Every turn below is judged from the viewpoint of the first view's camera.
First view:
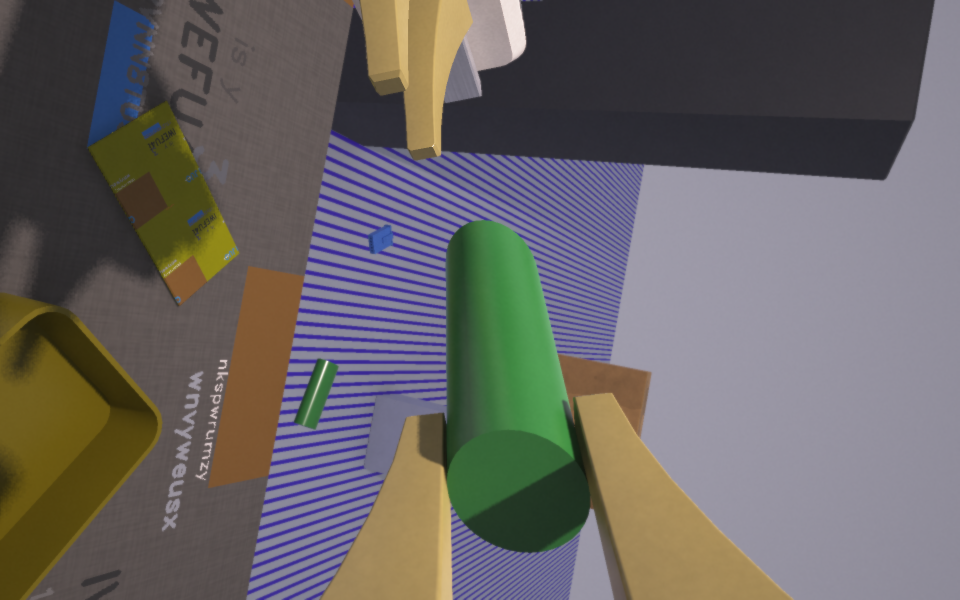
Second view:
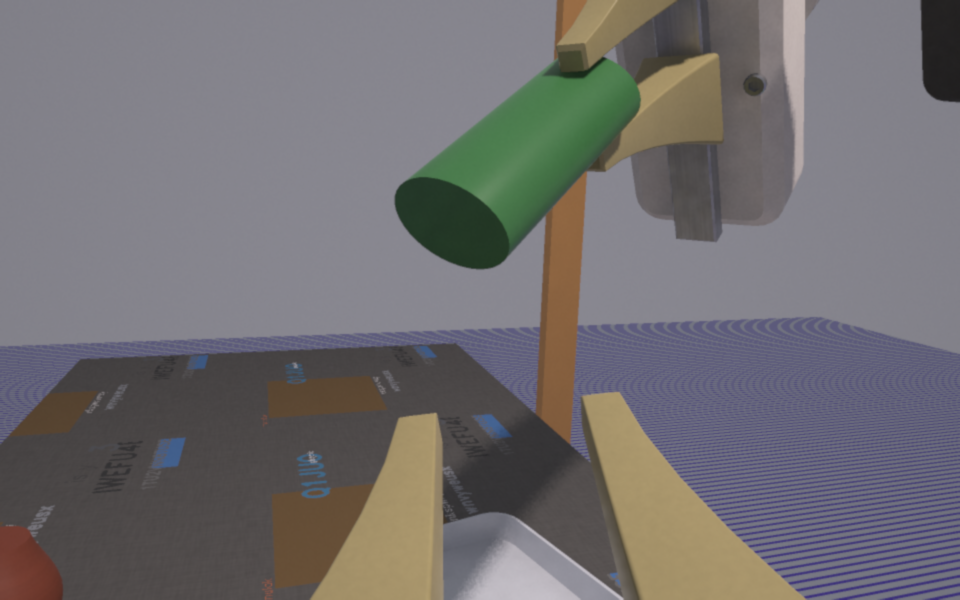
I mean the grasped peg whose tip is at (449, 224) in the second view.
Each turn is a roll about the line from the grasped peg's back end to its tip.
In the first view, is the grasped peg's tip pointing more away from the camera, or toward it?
Away
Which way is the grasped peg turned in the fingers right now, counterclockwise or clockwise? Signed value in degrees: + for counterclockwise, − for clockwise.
17
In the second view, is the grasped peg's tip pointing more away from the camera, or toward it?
Toward
